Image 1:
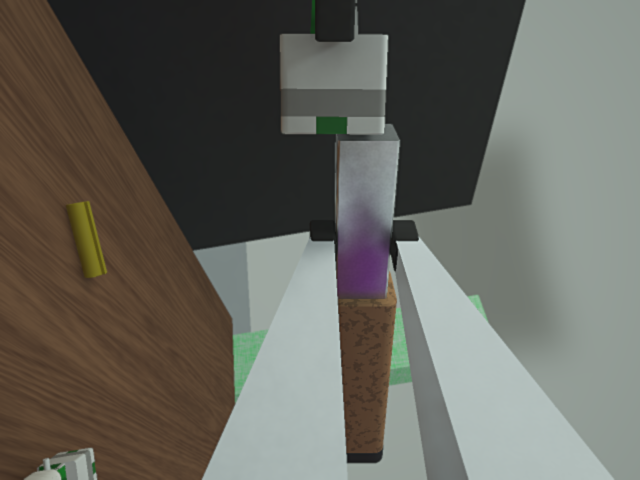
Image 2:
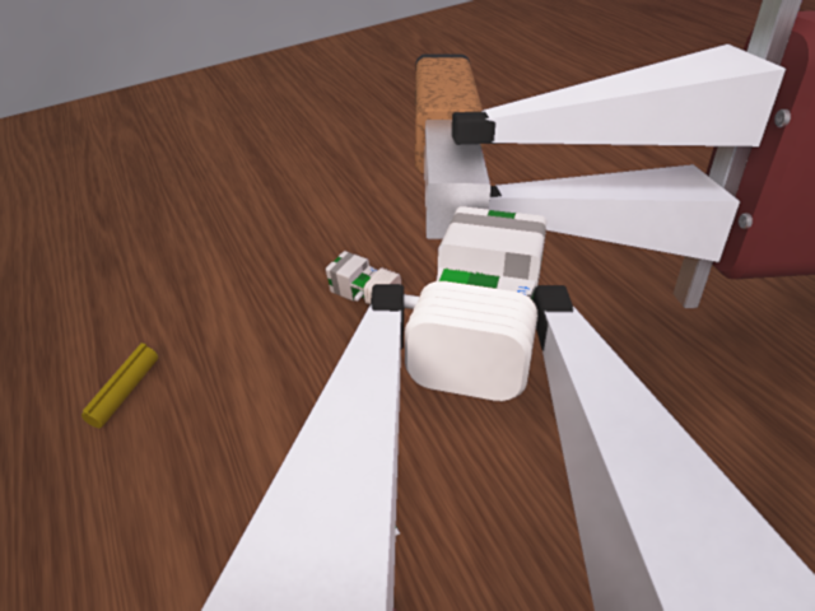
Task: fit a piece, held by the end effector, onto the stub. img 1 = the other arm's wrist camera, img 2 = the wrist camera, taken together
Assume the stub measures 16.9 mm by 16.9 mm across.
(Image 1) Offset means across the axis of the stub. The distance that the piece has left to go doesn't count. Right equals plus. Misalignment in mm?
-10 mm

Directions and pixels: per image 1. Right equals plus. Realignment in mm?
10 mm

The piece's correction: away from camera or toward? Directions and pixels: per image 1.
Away from the camera.

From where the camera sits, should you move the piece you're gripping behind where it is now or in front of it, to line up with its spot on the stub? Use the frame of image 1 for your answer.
Behind

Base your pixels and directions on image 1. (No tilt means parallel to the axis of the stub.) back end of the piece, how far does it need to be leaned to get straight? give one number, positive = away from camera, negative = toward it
-14°
